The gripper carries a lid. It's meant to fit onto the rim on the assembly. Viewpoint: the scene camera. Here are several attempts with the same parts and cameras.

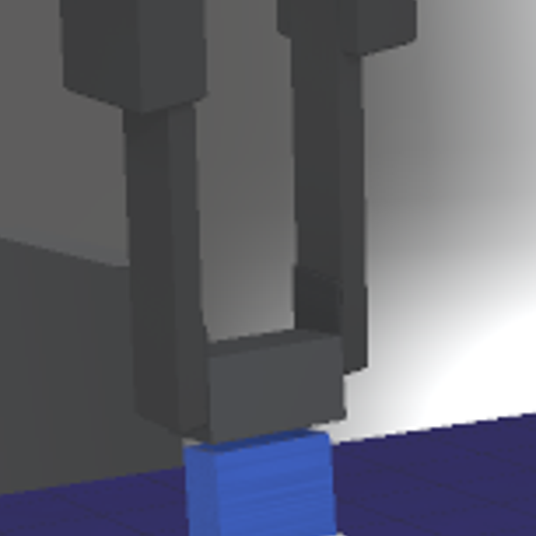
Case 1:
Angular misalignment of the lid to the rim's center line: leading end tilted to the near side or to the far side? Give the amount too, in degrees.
0°

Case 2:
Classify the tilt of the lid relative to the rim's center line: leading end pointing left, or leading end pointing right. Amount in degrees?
0°
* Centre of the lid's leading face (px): [257, 427]
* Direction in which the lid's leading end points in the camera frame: [0.06, 1.00, 0.05]

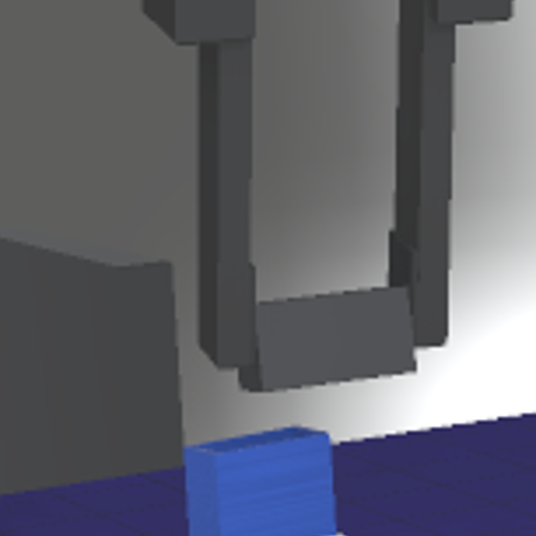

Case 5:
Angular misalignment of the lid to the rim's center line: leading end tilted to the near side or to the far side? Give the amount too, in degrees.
7° to the near side

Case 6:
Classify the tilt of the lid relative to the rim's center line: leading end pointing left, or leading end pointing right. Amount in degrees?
3° right
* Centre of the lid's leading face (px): [328, 381]
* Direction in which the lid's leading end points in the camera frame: [0.12, 0.99, -0.06]

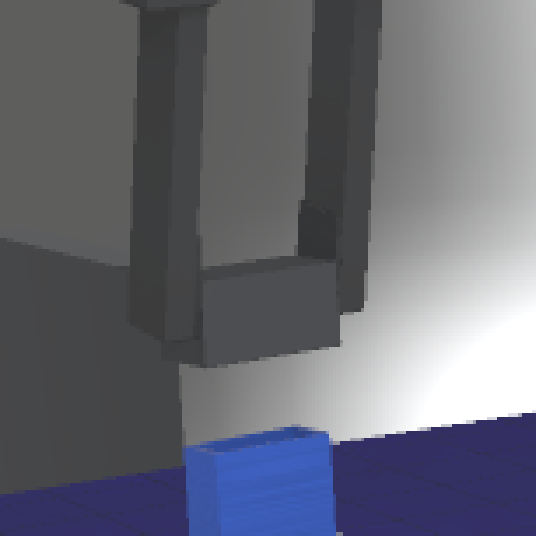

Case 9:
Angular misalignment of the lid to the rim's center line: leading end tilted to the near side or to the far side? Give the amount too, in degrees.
0°

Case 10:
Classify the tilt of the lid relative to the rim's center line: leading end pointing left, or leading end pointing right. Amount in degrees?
0°
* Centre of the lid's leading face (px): [251, 353]
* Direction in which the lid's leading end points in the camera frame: [0.06, 1.00, 0.05]

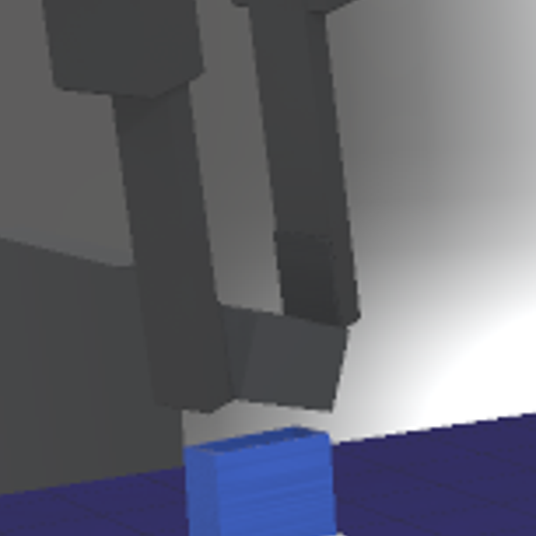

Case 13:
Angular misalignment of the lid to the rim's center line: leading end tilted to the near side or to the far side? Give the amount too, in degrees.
7° to the near side

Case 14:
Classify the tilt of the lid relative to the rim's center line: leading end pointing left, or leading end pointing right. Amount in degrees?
16° left
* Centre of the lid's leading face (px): [254, 398]
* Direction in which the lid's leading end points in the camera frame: [-0.21, 0.98, -0.06]

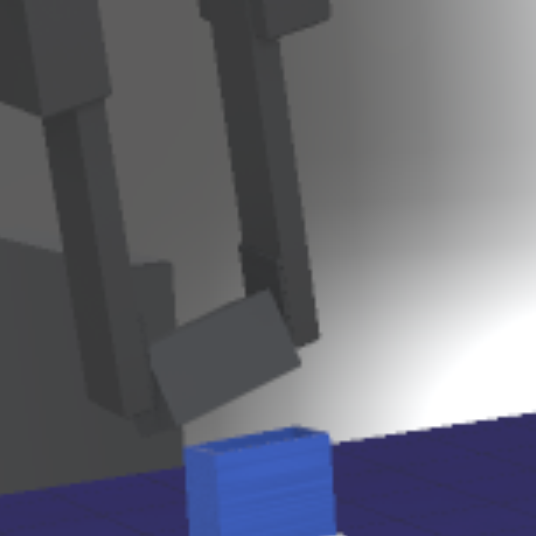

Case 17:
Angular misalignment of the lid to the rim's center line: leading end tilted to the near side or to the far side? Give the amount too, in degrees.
5° to the near side

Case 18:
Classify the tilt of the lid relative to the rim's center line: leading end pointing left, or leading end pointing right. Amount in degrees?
20° right
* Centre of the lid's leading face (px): [222, 401]
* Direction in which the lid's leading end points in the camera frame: [0.40, 0.91, -0.03]

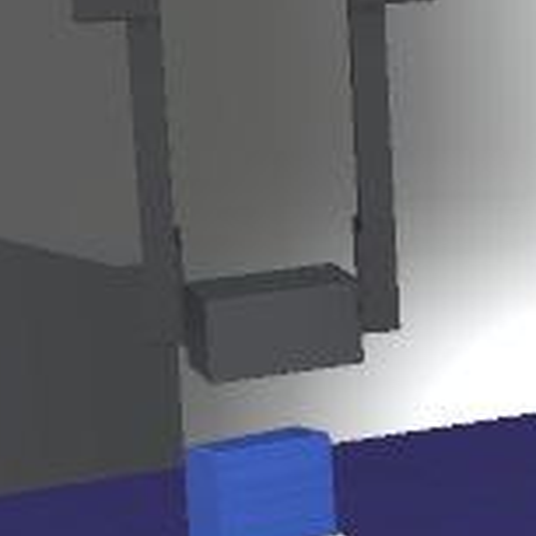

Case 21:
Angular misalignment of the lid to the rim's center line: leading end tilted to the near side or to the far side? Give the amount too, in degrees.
6° to the far side

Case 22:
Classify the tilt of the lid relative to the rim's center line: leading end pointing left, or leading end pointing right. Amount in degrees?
0°
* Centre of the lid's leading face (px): [275, 363]
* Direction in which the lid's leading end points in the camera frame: [0.06, 0.98, 0.16]

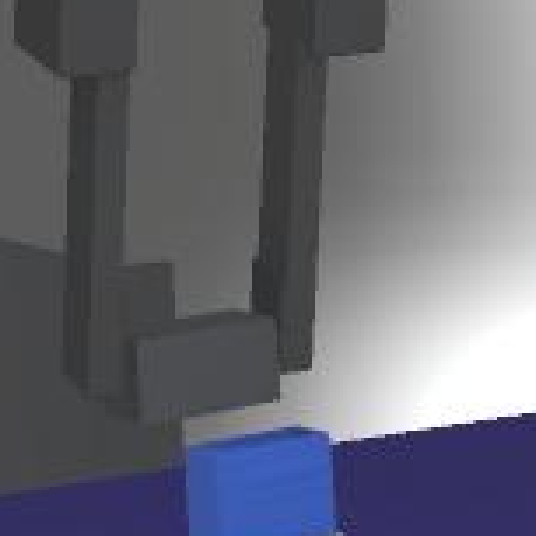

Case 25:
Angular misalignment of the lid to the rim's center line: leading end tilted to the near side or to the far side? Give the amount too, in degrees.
1° to the far side

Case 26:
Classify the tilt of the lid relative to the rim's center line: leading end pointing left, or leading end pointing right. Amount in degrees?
1° right
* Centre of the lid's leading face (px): [192, 408]
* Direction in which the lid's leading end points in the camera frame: [0.08, 0.99, 0.07]

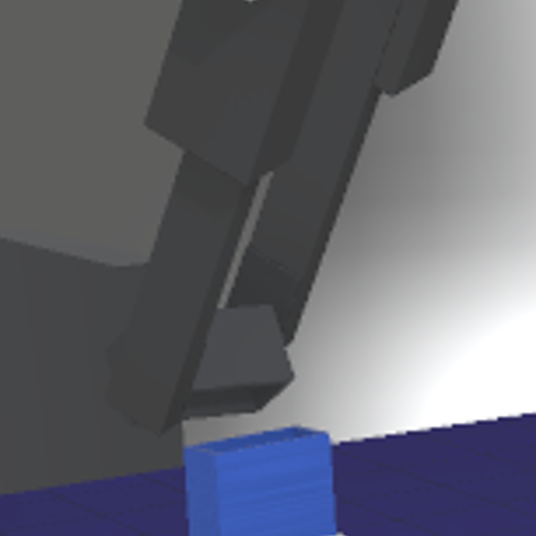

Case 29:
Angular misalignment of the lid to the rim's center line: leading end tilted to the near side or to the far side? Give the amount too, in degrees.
29° to the near side

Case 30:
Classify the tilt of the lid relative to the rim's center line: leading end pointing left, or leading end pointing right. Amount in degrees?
13° right
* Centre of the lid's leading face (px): [211, 402]
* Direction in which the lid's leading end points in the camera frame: [0.28, 0.86, -0.42]
